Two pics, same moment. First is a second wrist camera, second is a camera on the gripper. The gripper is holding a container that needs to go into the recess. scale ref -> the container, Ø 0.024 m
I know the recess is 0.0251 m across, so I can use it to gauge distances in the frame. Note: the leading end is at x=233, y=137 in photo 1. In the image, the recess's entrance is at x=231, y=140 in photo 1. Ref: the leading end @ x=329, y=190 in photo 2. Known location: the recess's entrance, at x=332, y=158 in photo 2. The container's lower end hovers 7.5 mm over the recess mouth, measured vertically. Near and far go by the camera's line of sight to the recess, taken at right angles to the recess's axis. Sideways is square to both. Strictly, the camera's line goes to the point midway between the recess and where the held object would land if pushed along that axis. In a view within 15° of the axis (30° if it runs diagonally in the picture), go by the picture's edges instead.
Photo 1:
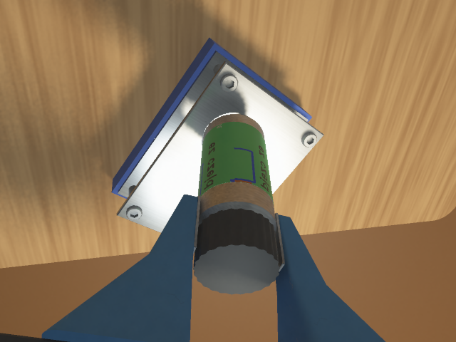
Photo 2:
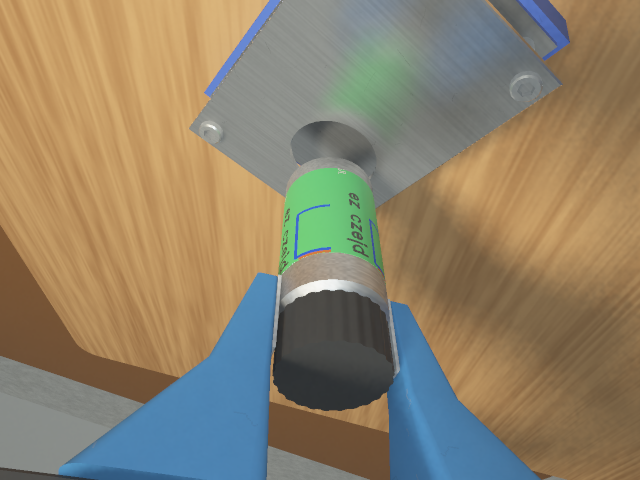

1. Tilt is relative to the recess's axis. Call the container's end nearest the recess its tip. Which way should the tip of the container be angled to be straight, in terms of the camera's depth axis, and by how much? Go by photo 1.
Away from the camera, 2.4°

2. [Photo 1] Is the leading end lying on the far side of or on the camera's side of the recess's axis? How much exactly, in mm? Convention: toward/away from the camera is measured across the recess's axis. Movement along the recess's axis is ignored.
5 mm to the camera's side

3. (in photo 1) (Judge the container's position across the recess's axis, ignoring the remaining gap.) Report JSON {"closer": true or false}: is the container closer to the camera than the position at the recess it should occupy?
{"closer": true}
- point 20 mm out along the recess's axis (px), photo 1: x=243, y=164
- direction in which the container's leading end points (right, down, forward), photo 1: [0.00, -0.64, 0.77]
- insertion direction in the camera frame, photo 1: [-0.23, -0.50, 0.83]
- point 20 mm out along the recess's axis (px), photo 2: x=315, y=207
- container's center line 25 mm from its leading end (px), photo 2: x=330, y=249
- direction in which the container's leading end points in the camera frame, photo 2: [0.00, -0.64, 0.77]
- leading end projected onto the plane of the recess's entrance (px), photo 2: x=334, y=172
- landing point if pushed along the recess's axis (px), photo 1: x=229, y=129

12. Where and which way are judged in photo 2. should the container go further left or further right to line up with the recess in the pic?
further left

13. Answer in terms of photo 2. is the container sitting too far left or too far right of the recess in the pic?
too far right

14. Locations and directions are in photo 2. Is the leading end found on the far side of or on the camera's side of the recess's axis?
far side

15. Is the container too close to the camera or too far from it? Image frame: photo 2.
Too far
